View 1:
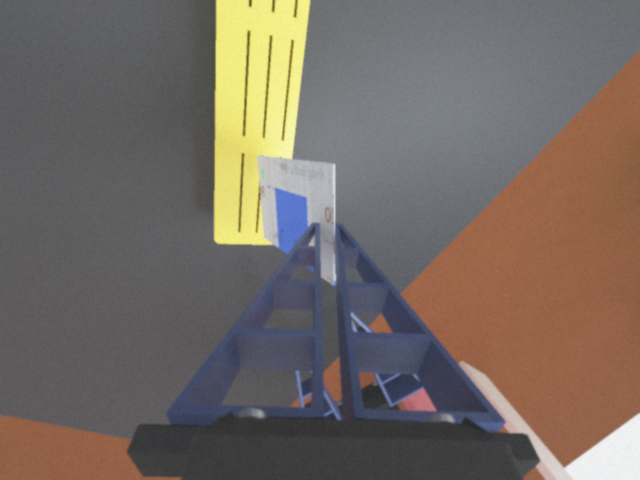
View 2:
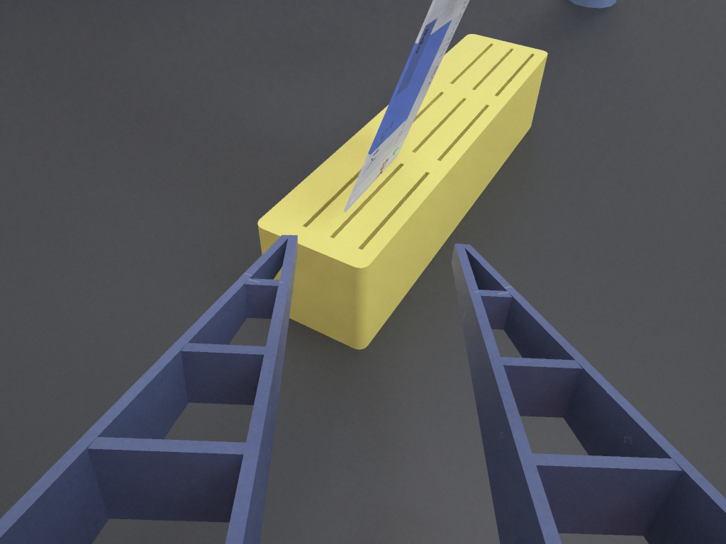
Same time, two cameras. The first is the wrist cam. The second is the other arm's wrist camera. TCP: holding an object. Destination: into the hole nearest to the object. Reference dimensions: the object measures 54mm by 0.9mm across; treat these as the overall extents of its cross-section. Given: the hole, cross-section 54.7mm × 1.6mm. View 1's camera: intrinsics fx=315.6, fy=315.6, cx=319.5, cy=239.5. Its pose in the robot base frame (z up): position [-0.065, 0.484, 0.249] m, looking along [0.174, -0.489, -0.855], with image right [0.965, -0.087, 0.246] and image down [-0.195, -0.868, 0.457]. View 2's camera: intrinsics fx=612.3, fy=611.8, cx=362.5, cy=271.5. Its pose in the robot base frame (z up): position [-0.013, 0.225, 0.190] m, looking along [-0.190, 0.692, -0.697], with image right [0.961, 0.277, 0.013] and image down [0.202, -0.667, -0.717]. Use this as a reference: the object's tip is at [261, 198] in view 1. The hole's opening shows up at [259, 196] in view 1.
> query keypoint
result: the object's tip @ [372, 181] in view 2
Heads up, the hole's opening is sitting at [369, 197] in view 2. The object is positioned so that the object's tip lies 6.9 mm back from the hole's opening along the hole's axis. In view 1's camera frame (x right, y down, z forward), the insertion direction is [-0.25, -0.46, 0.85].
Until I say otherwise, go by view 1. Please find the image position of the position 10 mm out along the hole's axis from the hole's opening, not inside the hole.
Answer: [260, 201]
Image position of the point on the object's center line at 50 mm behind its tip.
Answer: [296, 212]
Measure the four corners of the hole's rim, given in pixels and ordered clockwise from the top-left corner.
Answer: [260, 156], [263, 156], [257, 232], [255, 232]
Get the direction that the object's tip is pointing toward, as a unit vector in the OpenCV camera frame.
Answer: [-0.52, -0.26, 0.82]
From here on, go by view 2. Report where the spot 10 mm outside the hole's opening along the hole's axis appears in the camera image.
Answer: [370, 176]
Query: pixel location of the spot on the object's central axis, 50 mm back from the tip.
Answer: [425, 62]
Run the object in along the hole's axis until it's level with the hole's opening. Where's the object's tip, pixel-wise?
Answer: [372, 196]
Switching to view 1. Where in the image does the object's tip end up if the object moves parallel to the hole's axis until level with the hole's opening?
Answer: [260, 194]
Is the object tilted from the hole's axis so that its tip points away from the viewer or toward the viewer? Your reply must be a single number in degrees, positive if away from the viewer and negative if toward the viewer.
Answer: 7
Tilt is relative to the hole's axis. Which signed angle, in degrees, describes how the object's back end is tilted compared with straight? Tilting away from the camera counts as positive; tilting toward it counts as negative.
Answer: -7°
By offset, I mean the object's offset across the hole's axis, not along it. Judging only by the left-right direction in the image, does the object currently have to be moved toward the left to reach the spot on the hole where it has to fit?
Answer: Yes
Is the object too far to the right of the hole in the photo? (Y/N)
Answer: Y
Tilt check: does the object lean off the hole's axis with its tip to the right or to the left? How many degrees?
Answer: left, 18°
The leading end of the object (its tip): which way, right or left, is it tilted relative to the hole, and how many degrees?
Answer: Left, 18°
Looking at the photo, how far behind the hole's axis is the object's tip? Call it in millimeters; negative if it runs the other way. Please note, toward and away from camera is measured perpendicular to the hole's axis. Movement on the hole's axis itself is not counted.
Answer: -1.0
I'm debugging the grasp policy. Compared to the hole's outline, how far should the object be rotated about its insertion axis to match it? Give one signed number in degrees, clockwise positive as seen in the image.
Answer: 6°
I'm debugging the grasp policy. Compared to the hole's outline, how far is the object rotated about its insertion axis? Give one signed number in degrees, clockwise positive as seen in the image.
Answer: -6°
